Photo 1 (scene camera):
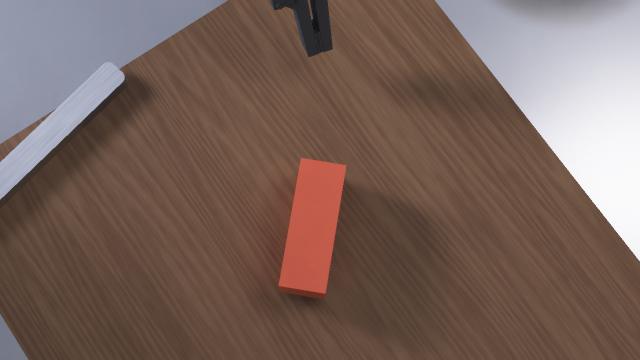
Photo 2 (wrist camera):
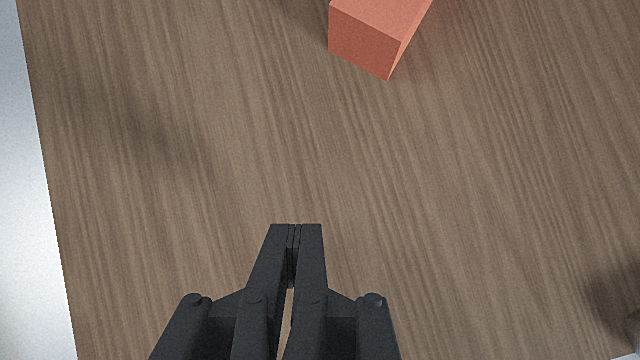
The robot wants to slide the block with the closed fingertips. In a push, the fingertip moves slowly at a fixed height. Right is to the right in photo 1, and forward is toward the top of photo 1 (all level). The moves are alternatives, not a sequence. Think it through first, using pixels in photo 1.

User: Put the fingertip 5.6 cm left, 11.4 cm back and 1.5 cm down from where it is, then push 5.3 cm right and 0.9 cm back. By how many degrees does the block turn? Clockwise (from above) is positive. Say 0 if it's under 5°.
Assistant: Center of mass: [312, 229]
Path: [237, 205] to [312, 217]
Looking along the push, its line passes 0.9 cm left of the center of mass.
Pushing on the left turns it clockwise.
Answer: 26

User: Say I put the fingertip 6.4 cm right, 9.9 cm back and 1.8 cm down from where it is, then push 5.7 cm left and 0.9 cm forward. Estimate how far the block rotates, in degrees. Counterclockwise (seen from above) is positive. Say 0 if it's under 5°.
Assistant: Center of mass: [312, 229]
Path: [406, 185] to [327, 172]
Looking along the push, its line passes 4.4 cm right of the center of mass.
Pushing on the right turns it counterclockwise.
Answer: 23

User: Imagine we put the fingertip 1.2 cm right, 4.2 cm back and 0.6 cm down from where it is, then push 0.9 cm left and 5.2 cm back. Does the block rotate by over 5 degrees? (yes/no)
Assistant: Center of mass: [312, 229]
Path: [333, 104] to [321, 174]
The line of the push goes through the center of mass.
That leaves almost no lever to turn it.
Answer: no

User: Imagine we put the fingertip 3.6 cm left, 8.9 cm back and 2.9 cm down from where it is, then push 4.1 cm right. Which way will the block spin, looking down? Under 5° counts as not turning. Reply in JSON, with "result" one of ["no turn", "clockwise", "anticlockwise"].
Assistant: Center of mass: [312, 229]
Path: [268, 174] to [324, 175]
Looking along the push, its line passes 4.3 cm left of the center of mass.
Pushing on the left turns it clockwise.
Answer: {"result": "clockwise"}

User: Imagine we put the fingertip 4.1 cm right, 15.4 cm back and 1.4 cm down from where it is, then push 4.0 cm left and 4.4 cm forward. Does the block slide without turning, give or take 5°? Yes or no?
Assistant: Center of mass: [312, 229]
Path: [375, 261] to [319, 200]
Looking along the push, its line passes 1.8 cm right of the center of mass.
Pushing on the right turns it counterclockwise.
Answer: No

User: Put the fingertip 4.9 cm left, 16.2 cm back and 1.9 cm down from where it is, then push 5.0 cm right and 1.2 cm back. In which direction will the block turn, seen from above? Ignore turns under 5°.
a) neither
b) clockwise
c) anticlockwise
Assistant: Center of mass: [312, 229]
Path: [246, 273] to [317, 290]
Looking along the push, its line passes 4.0 cm right of the center of mass.
Pushing on the right turns it counterclockwise.
Answer: c

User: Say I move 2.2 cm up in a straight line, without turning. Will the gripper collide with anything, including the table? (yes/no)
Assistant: Path of the gripper's tip: [317, 46] to [317, 34]
Height above the table: 3.4 cm to 5.6 cm
Nothing is in the way.
Answer: no

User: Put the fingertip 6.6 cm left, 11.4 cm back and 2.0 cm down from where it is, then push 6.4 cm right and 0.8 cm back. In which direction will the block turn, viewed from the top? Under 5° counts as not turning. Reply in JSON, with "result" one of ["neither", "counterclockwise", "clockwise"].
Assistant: Center of mass: [312, 229]
Path: [225, 206] to [314, 217]
Looking along the push, its line passes 1.0 cm left of the center of mass.
Pushing on the left turns it clockwise.
Answer: {"result": "clockwise"}
